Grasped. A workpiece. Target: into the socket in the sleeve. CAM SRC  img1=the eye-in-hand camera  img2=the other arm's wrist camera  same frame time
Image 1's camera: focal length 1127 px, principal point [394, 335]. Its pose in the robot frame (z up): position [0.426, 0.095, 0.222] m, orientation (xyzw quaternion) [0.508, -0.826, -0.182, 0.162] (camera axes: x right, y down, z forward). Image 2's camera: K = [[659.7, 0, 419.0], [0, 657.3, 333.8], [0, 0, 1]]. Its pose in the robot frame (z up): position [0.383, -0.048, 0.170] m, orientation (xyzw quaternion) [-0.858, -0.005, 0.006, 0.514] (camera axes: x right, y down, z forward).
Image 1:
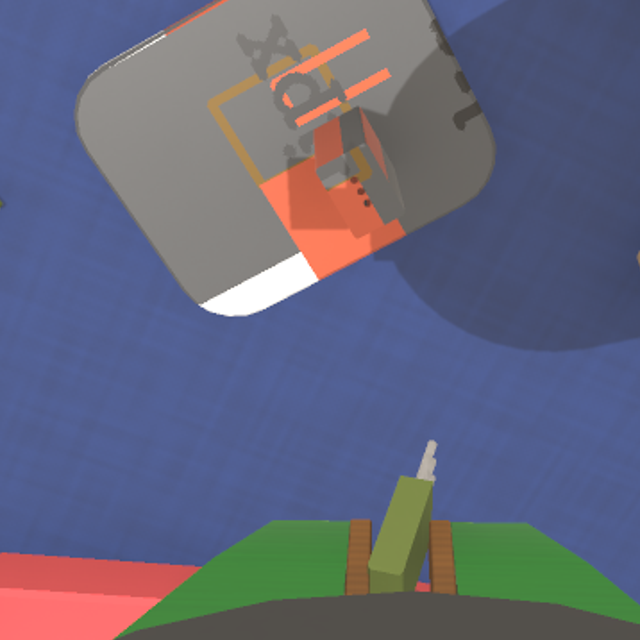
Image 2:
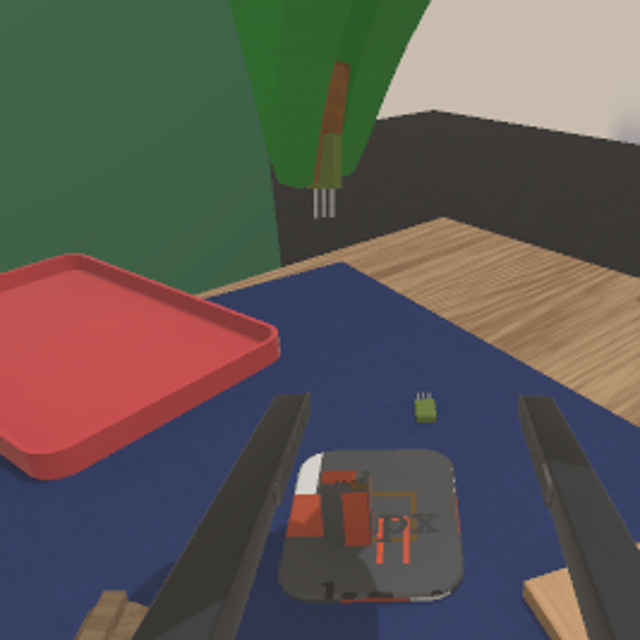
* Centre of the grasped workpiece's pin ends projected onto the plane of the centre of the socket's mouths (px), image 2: [344, 488]
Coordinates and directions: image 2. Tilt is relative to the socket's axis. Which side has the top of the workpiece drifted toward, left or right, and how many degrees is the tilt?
Right, 4°
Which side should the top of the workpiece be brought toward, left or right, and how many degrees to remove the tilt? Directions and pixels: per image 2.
Left, 4°
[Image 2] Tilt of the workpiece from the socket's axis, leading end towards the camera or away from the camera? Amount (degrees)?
Towards, 21 degrees
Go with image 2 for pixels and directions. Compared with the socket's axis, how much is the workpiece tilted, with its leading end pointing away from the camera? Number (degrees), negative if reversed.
-21
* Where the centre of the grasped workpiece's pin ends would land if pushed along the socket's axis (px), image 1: [376, 182]
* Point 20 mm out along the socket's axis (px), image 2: [341, 431]
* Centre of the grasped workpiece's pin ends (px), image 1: [431, 460]
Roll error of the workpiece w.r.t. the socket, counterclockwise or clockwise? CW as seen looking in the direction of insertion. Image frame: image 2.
Clockwise
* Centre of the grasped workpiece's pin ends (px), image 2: [323, 217]
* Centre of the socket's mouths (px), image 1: [361, 191]
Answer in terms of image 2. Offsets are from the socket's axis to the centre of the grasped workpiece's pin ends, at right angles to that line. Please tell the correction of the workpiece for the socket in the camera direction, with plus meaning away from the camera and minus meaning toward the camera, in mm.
+3.3 mm
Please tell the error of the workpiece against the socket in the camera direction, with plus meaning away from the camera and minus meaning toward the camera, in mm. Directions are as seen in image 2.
-3.3 mm
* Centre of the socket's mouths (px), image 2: [345, 481]
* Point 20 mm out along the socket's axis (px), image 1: [367, 234]
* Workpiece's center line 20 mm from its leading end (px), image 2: [323, 137]
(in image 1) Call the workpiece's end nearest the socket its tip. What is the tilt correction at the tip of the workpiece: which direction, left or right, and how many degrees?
Left, 20°
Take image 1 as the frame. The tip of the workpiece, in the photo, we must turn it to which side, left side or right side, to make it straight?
left
